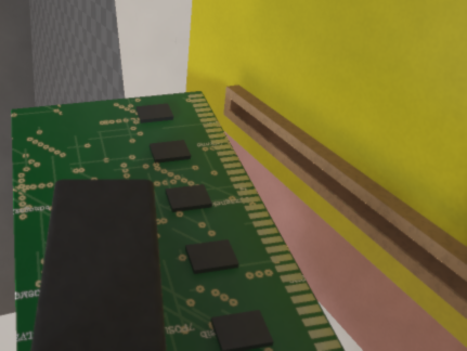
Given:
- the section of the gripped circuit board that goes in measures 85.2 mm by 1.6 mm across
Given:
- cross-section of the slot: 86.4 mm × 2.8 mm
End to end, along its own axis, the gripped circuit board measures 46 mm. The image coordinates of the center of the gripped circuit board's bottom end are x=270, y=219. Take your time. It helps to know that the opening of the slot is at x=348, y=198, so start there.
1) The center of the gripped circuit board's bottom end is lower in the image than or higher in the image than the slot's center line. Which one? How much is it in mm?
lower, 0.8 mm
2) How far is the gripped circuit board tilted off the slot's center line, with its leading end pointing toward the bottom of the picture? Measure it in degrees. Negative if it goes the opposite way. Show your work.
Leading end at x=270, y=219
30 mm back along its center line: x=108, y=241
If it were straight, that would be at x=114, y=251
The difference has a component of 11.5 px toward the top of the picture
At about 6.08 px/mm, that's 11.5 / 6.08 = 1.9 mm
Its rear end leans asin(1.9 / 30) = 4° that way, so its leading end points toward the bottom of the picture
So: +4
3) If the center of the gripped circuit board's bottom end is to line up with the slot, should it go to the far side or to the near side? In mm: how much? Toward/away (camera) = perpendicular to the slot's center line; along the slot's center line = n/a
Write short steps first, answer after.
Leading end at x=270, y=219, slot at x=348, y=198
Gap along the axis ≈ 13.0 mm
Pushed straight in, it lands at x=329, y=206
Its miss has a component of 19.9 px to the far side
Scale that way ≈ 3.41 px/mm
Offset = 19.9 / 3.41 = 5.8 mm
So: near side, 5.8 mm
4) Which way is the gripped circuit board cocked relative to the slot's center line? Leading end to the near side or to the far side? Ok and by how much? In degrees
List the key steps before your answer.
If it were straight, the gripped circuit board would be seen about 60° from end-on
It's seen about 68° from end-on
Its rear end leans 68 - 60 = 8° to the far side, so its leading end points to the near side
So: near side, 8°
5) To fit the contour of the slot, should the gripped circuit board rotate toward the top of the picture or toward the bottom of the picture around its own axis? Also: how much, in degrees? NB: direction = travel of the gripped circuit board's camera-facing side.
up, 10°
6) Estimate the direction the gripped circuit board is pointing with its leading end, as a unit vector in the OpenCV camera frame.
[0.98, -0.09, 0.15]
